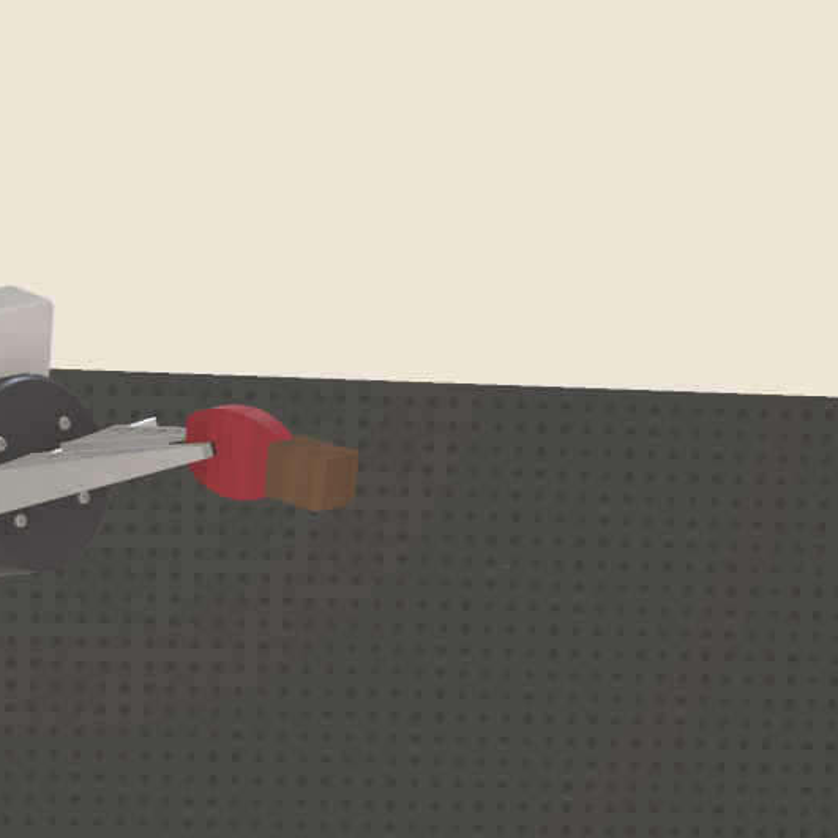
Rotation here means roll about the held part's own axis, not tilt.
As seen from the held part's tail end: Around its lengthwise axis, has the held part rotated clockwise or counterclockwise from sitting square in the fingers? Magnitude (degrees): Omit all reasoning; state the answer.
6° counterclockwise
